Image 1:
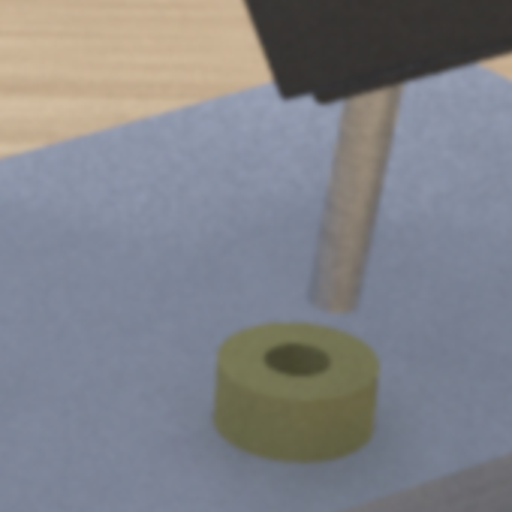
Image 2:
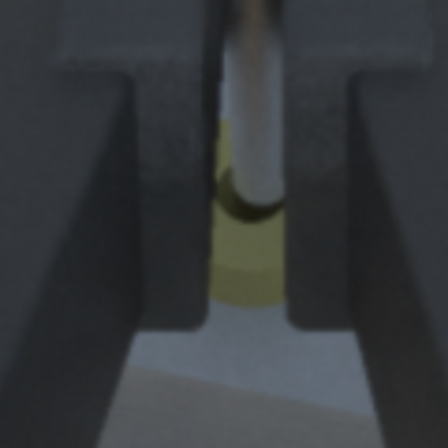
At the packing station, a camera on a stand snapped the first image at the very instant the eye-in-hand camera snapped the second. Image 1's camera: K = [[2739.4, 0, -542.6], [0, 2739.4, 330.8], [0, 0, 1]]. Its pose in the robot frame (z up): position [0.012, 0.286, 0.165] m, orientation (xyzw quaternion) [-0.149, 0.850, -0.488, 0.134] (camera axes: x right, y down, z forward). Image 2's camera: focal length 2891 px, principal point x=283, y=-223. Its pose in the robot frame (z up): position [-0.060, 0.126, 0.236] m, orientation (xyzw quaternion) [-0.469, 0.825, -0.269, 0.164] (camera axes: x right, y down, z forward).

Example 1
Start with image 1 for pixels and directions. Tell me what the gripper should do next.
Tilt the gripped rod's upper end 5 degrees left and 3 degrees away from the camera, pivoting on its tip. Move the gripped rod 2.4 mm left and 0.6 mm away from the camera. Then guide it straight in.
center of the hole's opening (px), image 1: x=297, y=359
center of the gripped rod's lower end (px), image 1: x=333, y=299
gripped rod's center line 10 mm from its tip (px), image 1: x=353, y=195
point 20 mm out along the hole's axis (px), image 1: x=314, y=145
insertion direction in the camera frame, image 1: [0.08, 0.87, 0.49]
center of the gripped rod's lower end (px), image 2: x=262, y=176
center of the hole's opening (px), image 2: x=251, y=190
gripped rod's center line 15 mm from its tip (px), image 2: x=258, y=90
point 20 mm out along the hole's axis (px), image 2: x=244, y=51
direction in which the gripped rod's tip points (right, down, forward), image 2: [0.01, 0.51, 0.86]
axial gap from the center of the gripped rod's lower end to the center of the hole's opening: 6.4 mm
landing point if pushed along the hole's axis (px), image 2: x=264, y=218
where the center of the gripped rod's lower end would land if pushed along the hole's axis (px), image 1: x=327, y=365

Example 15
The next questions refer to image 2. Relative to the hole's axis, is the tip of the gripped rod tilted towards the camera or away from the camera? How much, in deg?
6 degrees away

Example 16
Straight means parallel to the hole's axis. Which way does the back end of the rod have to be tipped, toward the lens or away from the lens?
Away from the lens
